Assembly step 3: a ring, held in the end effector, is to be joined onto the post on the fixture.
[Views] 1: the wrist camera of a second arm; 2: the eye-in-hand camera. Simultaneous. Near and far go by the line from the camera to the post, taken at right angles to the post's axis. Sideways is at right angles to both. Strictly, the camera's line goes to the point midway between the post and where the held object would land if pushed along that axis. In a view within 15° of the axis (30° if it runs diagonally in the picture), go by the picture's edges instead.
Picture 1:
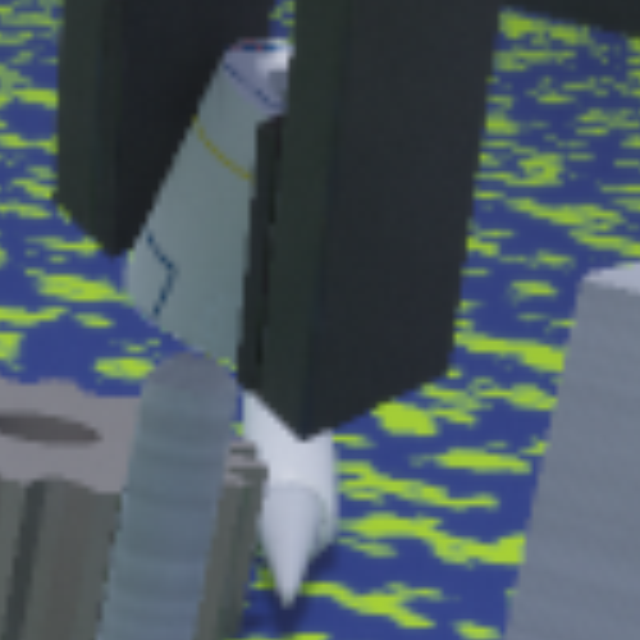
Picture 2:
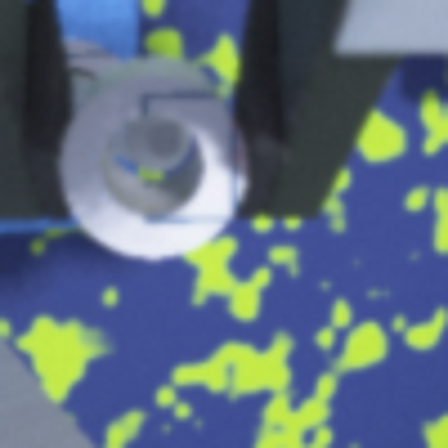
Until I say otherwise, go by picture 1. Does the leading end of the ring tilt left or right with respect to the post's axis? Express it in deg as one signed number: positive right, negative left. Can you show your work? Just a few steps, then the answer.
Leading end at [220, 312]
10 mm back along its center line: [272, 204]
If it were straight, that would be at [243, 187]
The difference has a component of 31.7 px right
At about 13.06 px/mm, that's 31.7 / 13.06 = 2.4 mm
Its tail end leans asin(2.4 / 10) = 14° that way, so its leading end points left
Answer: -14
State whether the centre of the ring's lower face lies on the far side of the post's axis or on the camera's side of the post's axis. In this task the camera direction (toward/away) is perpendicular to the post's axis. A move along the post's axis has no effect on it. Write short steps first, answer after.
Picture 1: leading end at [220, 312], post at [196, 359]
Picture 2: leading end at [153, 134], post at [165, 140]
Let g be the gap along the axis, d the offset away from picture 1's camera, and s the offset to the right in picture 1
s ≈ 1.2 mm
In picture 1 it looks 3.9 mm out along the axis: 0.98 g + 0.21 d = 3.9
In picture 2 it looks -1.3 mm out along the axis: 0.38 g + 0.86 d - 0.35 s = -1.3
Solving: g = 4.6 mm, d = -3.1 mm
Answer: Camera's side
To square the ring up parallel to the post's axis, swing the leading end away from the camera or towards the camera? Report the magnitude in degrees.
Towards, 14°
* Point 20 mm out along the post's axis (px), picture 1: [241, 110]
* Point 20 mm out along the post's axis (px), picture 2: [239, 171]
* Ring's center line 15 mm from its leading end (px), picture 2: [153, 158]
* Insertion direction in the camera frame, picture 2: [-0.32, -0.15, 0.94]
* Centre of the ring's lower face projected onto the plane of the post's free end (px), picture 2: [138, 128]
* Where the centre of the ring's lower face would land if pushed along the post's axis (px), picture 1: [209, 370]
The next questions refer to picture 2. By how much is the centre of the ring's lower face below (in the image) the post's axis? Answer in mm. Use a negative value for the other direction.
-0.1
